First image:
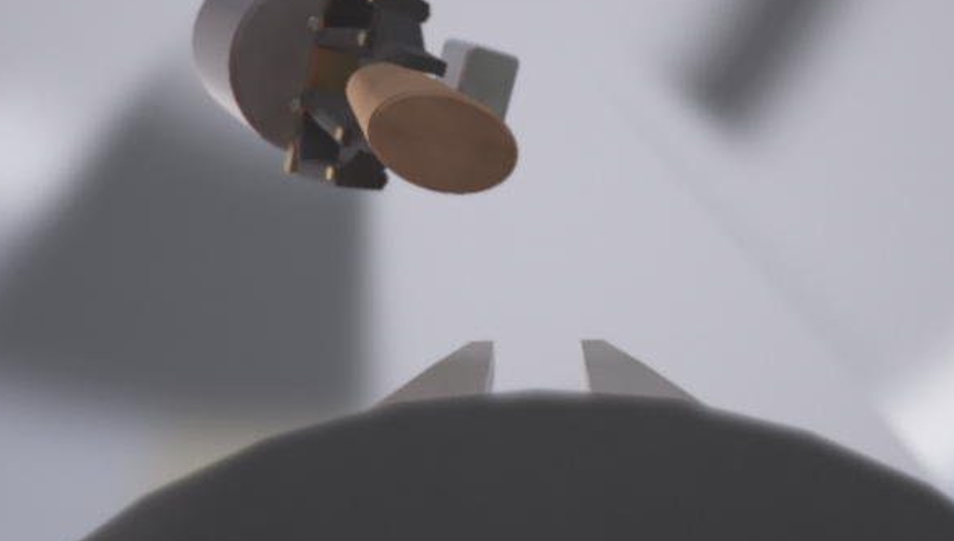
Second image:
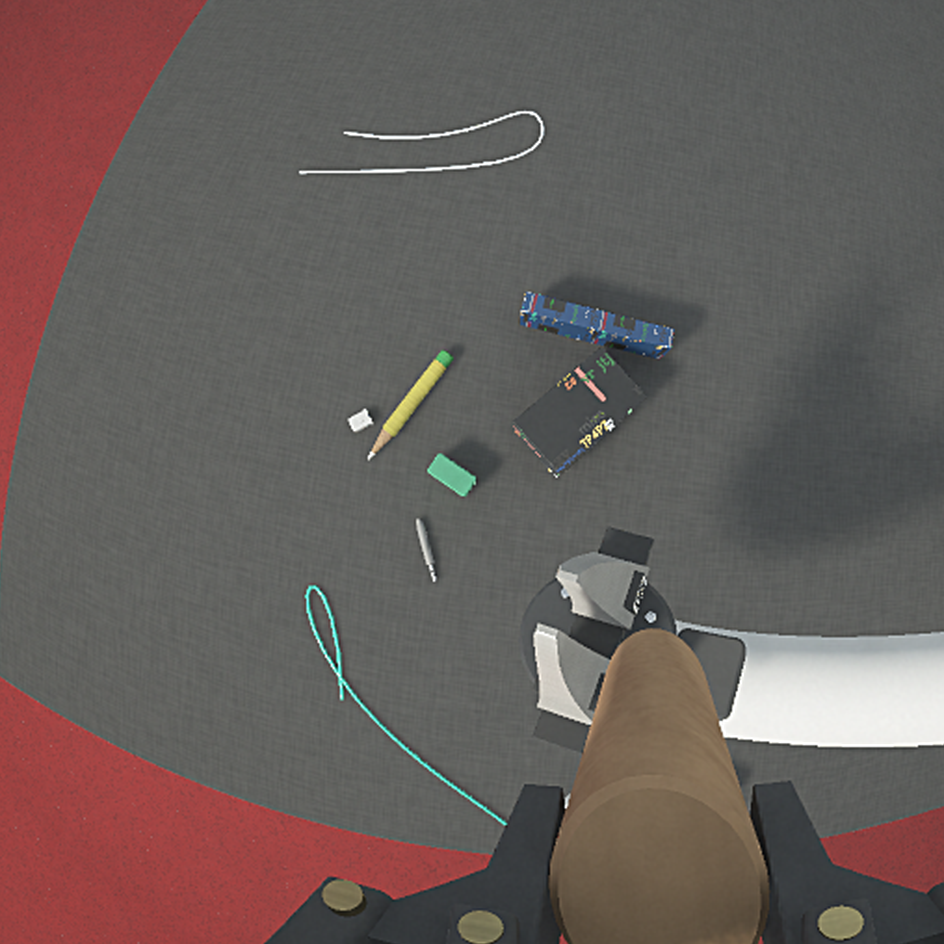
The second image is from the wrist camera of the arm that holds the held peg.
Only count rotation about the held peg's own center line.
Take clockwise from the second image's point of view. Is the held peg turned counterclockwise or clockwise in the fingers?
counterclockwise
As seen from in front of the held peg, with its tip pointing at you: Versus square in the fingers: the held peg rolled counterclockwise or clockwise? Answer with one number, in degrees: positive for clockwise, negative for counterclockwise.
+3
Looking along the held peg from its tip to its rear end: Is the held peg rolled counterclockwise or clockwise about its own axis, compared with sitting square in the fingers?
clockwise
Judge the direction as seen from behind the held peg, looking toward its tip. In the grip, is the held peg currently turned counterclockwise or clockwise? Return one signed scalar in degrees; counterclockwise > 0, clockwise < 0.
+3
